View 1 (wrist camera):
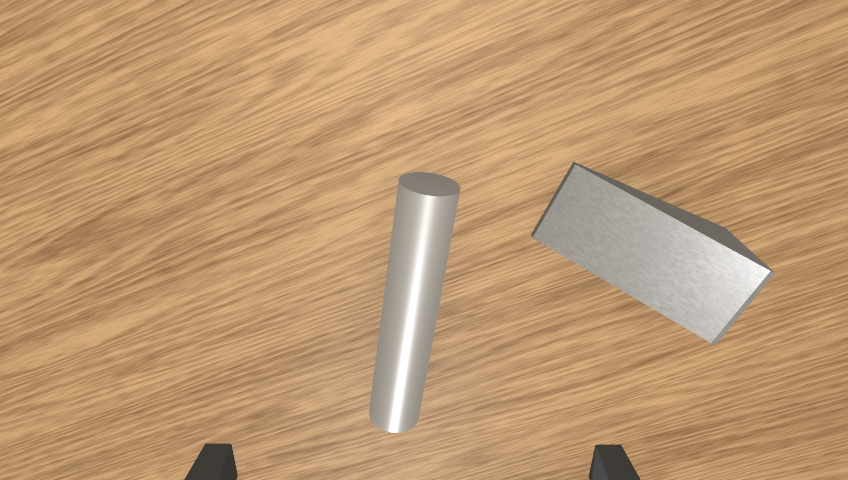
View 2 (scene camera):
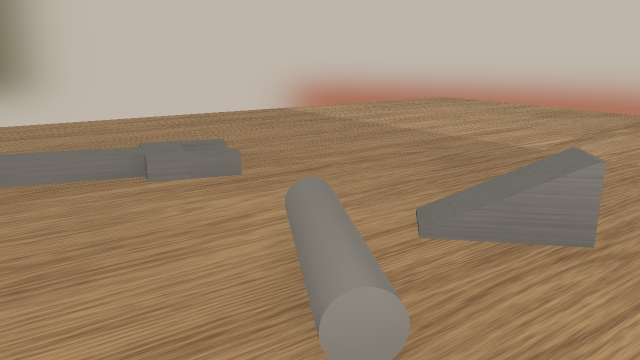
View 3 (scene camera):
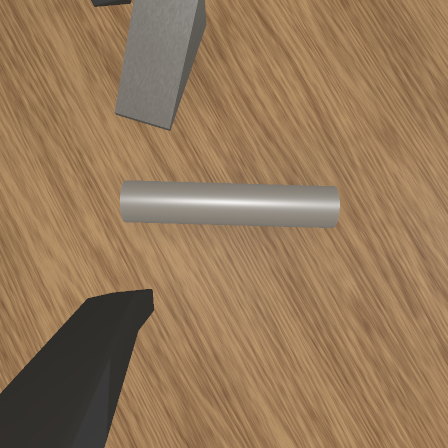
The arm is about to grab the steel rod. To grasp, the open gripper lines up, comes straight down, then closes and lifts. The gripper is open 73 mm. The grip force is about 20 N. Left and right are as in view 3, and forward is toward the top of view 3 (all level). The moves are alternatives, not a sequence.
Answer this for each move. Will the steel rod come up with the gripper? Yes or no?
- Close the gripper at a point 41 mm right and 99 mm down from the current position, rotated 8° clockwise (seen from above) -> Yes
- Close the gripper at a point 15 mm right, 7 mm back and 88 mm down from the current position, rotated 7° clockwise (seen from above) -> No
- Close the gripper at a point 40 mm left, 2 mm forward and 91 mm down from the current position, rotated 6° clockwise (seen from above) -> No
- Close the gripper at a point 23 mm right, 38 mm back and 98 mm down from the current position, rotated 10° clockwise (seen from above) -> No
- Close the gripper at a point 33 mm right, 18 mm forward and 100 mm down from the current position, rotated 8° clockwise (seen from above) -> Yes
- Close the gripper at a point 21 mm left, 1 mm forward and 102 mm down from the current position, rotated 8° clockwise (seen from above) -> Yes
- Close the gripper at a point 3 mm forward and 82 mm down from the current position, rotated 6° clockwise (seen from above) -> No
